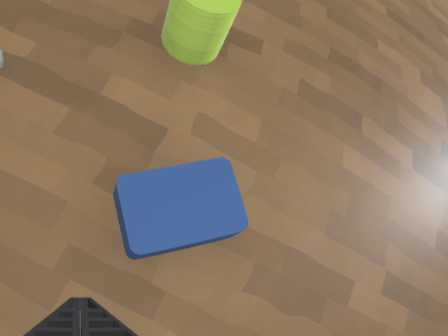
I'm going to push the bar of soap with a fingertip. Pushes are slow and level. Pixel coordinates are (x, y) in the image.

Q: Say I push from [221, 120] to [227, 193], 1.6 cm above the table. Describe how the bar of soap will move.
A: It slides, and turns clockwise by about 30° (seen from above).

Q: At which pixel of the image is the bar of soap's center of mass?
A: [179, 208]

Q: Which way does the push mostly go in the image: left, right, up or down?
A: down
